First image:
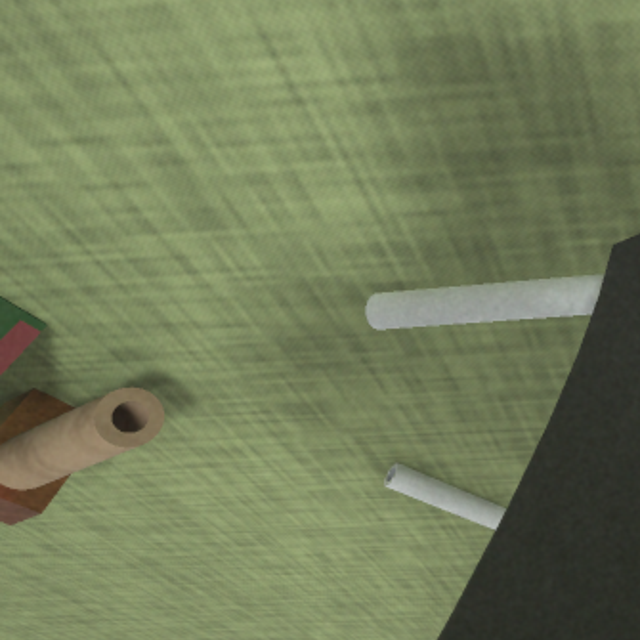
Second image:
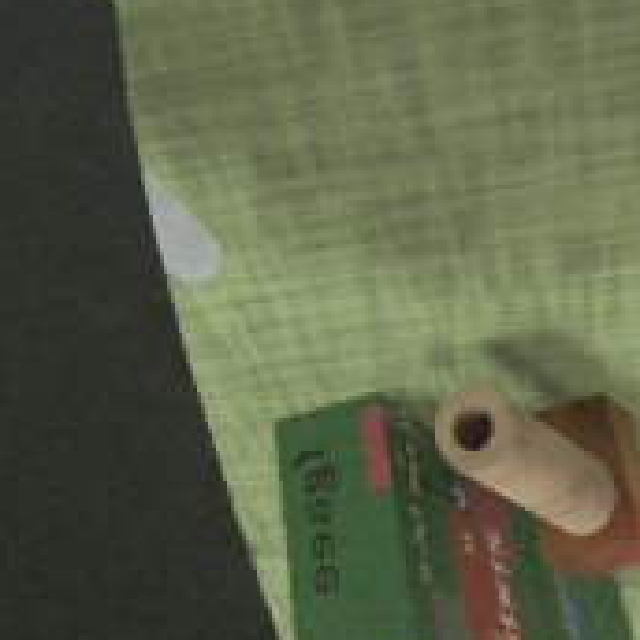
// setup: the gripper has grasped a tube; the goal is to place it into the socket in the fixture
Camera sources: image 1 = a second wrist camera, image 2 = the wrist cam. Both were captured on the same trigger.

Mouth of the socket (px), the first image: (130, 417)
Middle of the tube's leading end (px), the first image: (378, 311)
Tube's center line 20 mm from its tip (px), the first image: (477, 303)
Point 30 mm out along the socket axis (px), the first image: (221, 377)
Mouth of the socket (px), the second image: (472, 427)
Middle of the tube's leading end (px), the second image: (196, 257)
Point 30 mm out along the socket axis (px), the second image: (374, 367)
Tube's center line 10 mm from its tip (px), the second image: (166, 228)
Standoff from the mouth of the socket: 73.4 mm
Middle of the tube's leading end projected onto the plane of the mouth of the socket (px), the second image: (473, 427)
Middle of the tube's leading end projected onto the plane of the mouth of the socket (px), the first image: (131, 417)
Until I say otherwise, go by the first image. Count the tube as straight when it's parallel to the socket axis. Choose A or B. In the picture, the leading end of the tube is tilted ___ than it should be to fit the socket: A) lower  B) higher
B
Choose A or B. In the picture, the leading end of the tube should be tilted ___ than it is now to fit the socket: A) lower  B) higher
A
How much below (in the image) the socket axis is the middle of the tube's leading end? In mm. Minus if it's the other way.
0.2
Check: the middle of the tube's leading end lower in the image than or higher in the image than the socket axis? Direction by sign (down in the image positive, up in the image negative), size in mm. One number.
0.2
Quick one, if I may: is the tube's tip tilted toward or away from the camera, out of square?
Toward
